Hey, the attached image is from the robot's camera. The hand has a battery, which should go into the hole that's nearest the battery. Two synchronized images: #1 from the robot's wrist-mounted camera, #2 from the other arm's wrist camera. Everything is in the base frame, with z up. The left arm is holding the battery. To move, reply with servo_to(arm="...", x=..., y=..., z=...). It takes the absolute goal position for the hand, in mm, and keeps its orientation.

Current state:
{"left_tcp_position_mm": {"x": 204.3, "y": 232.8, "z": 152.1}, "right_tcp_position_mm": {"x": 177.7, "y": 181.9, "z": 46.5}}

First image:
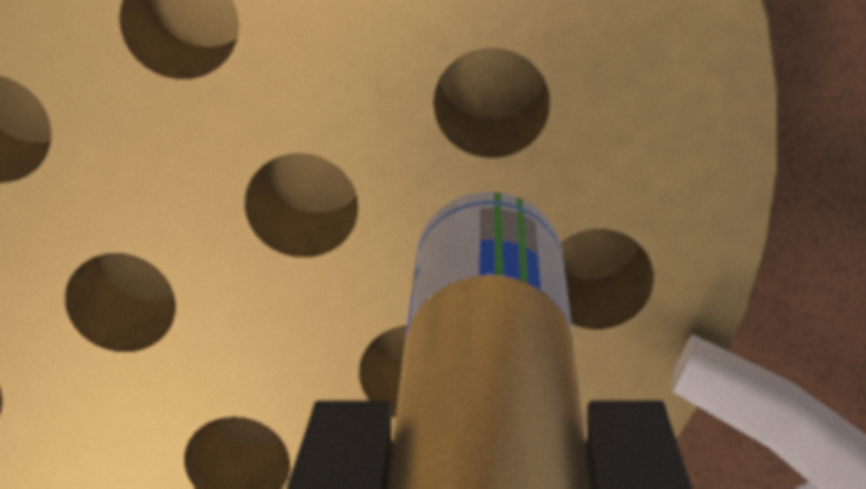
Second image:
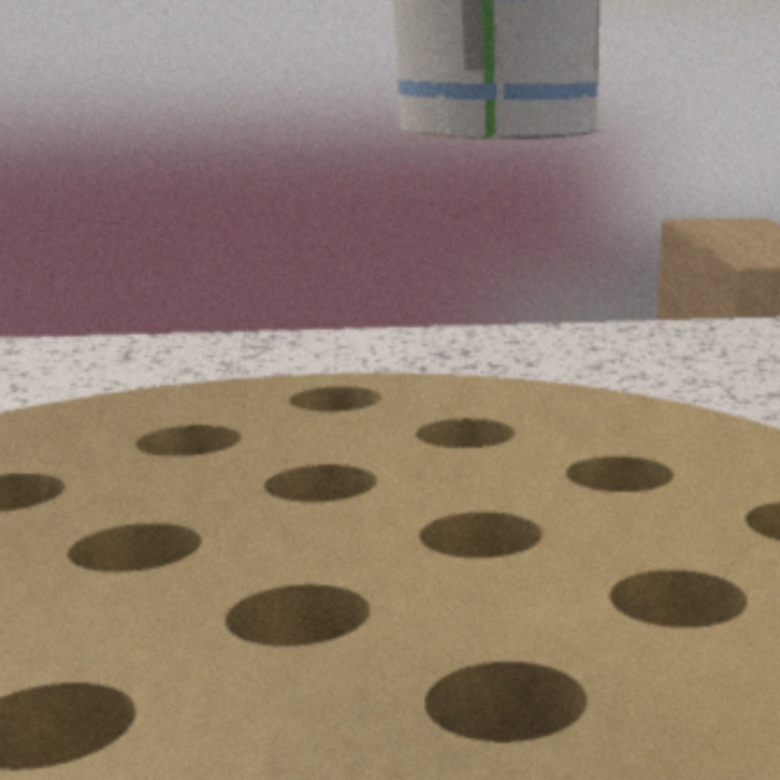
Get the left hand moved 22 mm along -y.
servo_to(arm="left", x=204.3, y=210.8, z=152.1)
